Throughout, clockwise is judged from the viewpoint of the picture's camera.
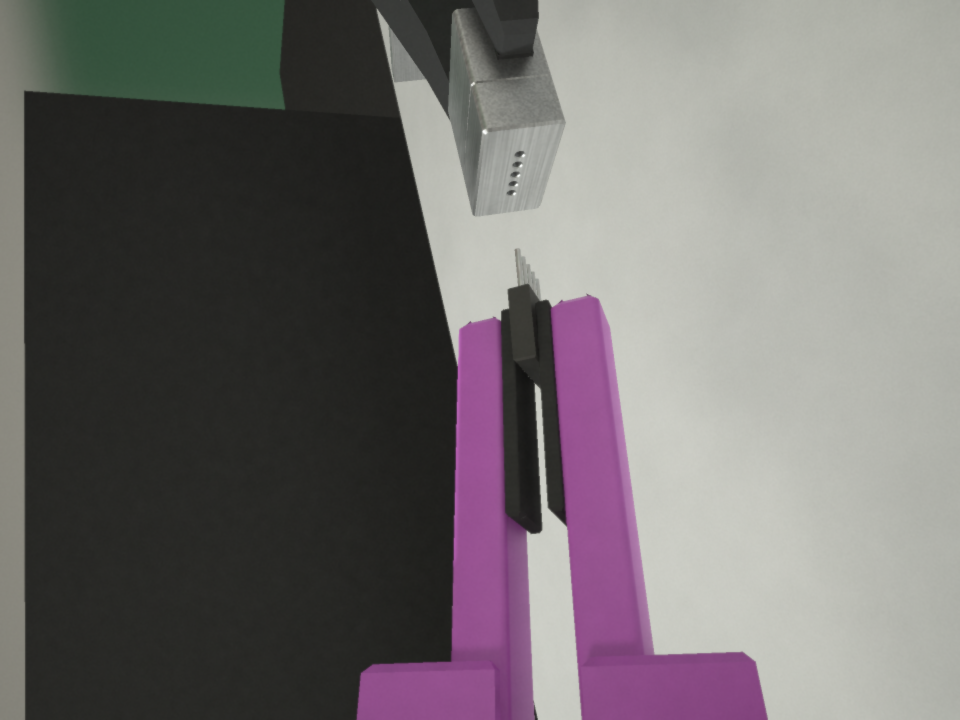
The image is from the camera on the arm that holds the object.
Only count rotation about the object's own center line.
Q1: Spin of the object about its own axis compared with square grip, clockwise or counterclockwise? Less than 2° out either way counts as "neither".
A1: neither
